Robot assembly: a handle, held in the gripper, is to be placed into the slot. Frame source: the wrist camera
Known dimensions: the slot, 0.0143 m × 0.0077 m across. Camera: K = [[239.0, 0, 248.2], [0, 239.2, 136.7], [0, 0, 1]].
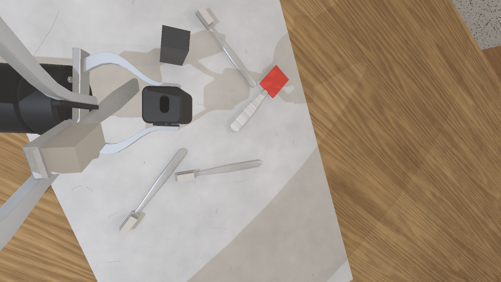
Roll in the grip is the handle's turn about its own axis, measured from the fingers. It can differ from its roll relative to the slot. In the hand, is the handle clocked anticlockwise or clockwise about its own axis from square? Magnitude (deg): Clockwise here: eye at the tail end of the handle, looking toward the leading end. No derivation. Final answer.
anticlockwise, 1°

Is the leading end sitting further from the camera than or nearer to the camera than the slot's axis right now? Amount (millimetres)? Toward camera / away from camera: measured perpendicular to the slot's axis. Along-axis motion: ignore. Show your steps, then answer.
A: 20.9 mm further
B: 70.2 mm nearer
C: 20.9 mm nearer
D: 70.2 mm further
Leading end at (136, 84), slot at (164, 104)
Gap along the axis ≈ 10.3 mm
Pushed straight in, it lands at (142, 86)
Its miss has a component of 26.6 px further from the camera
Scale that way ≈ 1.27 px/mm
Offset = 26.6 / 1.27 = 20.9 mm
Answer: A

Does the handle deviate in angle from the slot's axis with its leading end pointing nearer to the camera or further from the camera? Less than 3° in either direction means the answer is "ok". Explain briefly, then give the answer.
Leading end at (136, 84)
50 mm back along its center line: (115, 101)
If it were straight, that would be at (98, 68)
The difference has a component of 22.6 px nearer to the camera
At about 1.84 px/mm, that's 22.6 / 1.84 = 12.3 mm
Its tail end leans asin(12.3 / 50) = 14° that way, so its leading end points further from the camera
Answer: further

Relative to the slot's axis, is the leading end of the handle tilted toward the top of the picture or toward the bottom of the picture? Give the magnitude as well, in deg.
up, 16°

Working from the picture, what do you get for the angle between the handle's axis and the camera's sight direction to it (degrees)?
18°

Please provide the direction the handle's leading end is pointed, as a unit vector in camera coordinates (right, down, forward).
[-0.18, -0.39, 0.90]
